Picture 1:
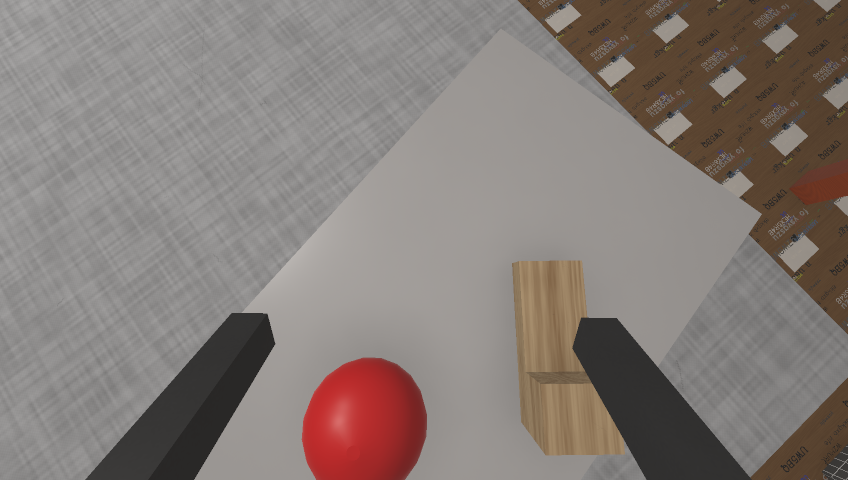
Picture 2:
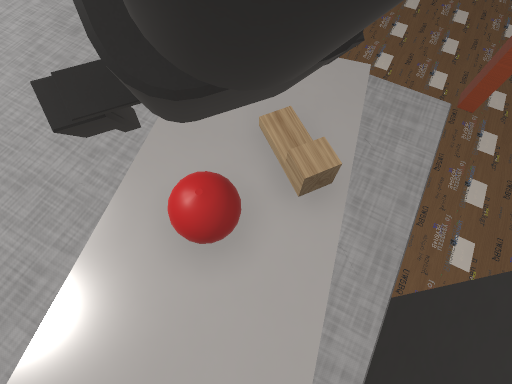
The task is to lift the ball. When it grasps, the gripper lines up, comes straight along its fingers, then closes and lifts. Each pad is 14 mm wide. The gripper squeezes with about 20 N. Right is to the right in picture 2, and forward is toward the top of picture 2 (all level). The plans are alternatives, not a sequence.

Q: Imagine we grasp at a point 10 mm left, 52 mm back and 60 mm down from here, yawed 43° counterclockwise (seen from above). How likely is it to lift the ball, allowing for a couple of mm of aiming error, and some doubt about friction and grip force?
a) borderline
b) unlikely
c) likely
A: c

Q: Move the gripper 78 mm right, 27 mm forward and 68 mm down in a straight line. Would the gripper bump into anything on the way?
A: No

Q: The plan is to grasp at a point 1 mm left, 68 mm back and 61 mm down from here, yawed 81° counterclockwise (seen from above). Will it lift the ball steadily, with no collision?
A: Yes.

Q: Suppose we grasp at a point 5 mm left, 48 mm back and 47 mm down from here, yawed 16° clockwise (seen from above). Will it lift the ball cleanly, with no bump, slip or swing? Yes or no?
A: No

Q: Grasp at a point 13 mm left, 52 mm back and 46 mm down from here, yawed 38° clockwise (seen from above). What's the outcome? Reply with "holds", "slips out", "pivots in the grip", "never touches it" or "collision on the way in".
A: slips out

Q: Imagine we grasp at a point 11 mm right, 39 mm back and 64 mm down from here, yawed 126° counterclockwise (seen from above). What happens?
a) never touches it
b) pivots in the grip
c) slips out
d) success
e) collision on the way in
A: c

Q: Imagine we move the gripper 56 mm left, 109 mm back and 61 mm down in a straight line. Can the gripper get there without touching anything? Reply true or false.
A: false

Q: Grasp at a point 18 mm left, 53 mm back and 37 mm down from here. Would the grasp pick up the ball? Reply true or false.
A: false

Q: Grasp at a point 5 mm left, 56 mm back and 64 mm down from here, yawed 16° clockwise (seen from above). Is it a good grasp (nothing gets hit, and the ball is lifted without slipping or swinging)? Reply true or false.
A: true

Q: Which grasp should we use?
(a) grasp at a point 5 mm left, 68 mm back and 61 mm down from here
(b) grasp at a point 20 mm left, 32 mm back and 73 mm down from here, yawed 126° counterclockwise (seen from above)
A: (a)
